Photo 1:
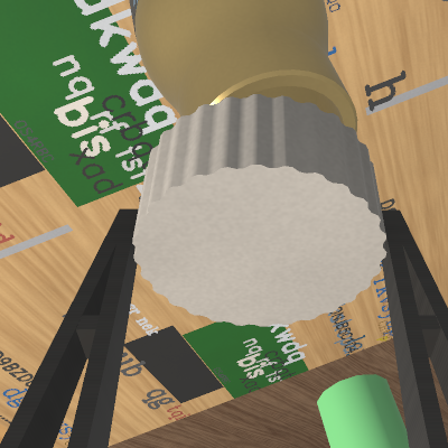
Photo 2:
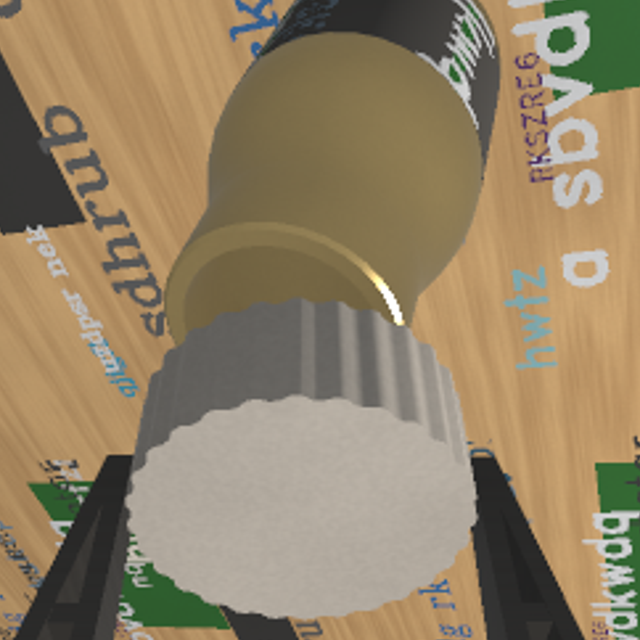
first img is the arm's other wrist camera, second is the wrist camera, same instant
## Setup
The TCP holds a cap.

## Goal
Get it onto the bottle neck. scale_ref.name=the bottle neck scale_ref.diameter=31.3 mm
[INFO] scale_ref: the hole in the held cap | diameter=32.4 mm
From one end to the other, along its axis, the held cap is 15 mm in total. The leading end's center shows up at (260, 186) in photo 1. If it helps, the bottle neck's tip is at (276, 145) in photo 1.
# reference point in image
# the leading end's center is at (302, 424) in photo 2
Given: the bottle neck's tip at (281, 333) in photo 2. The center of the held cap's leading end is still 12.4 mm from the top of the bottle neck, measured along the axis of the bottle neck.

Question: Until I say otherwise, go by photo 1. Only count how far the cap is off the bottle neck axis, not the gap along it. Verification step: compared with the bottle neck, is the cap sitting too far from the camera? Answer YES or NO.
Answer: NO
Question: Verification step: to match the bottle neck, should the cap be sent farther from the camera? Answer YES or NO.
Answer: YES
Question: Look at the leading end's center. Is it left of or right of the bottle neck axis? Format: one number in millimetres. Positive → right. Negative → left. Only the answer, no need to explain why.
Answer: -5
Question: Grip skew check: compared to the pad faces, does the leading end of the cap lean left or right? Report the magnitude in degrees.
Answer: 0.0 degrees
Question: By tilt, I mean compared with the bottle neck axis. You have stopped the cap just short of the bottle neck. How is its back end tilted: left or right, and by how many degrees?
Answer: Left, 12.9°
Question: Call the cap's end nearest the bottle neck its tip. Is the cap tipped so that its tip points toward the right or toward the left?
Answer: Its tip points toward the right.
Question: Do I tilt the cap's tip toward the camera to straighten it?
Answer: Yes.
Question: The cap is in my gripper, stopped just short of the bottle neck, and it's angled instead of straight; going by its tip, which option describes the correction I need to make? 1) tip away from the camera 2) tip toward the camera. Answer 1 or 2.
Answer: 2
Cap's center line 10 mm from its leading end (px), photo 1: (260, 232)
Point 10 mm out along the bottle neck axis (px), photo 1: (290, 182)
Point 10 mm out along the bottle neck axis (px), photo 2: (259, 385)
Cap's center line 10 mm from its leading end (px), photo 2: (302, 489)
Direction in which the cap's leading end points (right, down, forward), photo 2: [-0.02, -0.70, 0.71]
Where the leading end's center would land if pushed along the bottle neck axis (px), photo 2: (325, 357)
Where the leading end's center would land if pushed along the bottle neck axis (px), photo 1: (244, 137)
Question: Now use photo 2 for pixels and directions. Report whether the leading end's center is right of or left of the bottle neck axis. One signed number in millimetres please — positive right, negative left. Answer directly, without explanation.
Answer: 6
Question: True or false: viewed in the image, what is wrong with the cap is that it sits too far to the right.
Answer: True
